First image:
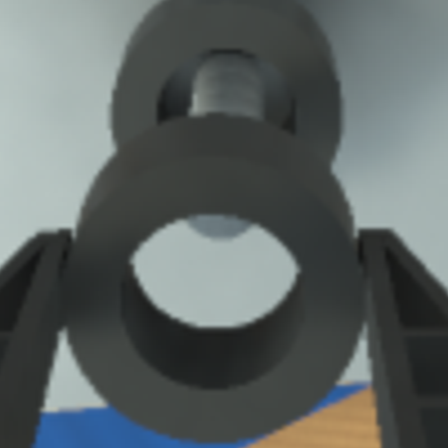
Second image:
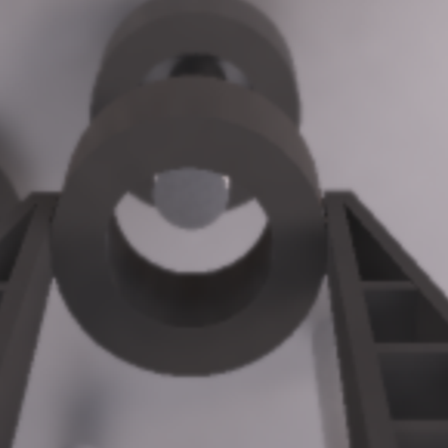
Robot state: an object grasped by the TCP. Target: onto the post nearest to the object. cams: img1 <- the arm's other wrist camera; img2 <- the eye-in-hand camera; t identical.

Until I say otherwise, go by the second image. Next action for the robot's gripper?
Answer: It's lined up and straight, so guide it straight on.
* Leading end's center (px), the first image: (216, 248)
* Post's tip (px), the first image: (220, 200)
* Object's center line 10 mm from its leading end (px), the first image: (213, 284)
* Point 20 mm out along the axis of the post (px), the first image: (216, 268)
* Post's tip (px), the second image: (190, 194)
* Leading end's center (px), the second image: (192, 199)
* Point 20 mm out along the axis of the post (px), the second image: (187, 259)
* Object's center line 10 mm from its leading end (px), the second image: (190, 232)
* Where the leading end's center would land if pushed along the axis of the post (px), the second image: (193, 175)
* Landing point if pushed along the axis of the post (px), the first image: (218, 221)
